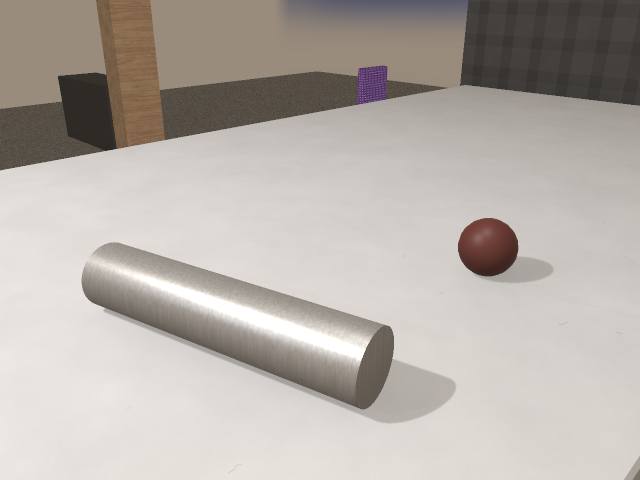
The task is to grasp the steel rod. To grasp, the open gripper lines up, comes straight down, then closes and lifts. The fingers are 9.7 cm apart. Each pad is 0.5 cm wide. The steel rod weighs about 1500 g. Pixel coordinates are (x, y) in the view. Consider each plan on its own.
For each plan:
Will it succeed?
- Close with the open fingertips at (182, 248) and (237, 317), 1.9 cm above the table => No
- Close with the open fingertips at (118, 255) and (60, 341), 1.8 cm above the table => No
